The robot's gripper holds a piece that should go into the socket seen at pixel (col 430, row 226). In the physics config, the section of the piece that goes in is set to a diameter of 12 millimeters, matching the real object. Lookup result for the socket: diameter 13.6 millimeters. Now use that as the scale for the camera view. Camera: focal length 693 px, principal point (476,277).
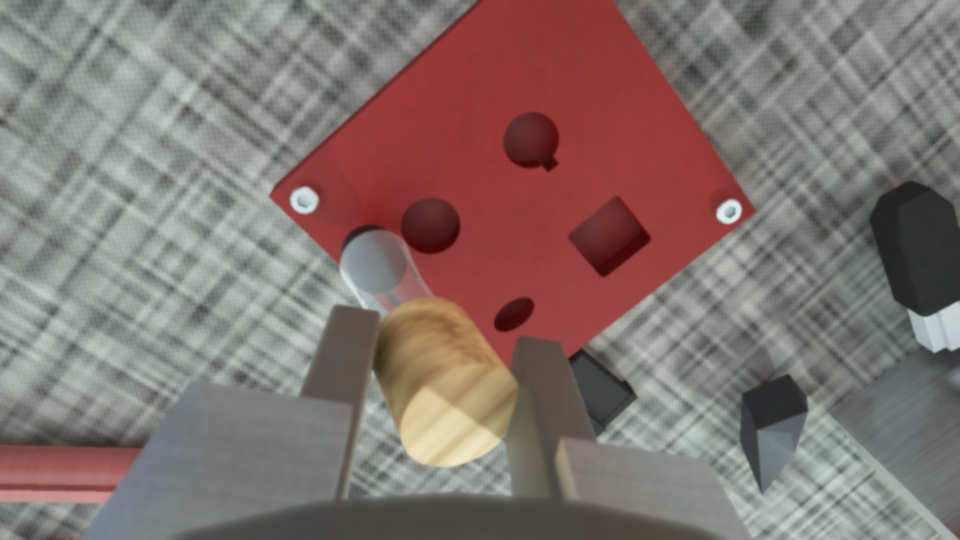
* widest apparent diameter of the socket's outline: 60 px
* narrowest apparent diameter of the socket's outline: 56 px
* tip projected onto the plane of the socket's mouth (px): (368,237)
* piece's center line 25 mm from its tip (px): (400,307)
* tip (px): (367,248)
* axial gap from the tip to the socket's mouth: 7 mm
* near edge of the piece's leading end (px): (366,224)
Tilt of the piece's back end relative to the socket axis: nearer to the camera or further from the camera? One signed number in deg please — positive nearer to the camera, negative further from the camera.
-8
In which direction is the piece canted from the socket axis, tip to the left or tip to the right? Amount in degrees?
left, 15 degrees
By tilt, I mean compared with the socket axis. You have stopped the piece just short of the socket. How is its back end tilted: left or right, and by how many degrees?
Right, 15°
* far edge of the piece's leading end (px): (368,270)
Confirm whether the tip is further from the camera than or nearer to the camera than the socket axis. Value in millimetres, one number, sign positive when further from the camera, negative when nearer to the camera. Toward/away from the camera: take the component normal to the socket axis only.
2
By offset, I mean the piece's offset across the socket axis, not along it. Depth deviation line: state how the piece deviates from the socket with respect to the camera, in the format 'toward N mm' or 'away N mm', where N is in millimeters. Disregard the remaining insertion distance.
away 2 mm
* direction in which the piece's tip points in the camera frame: [-0.38, -0.48, 0.79]
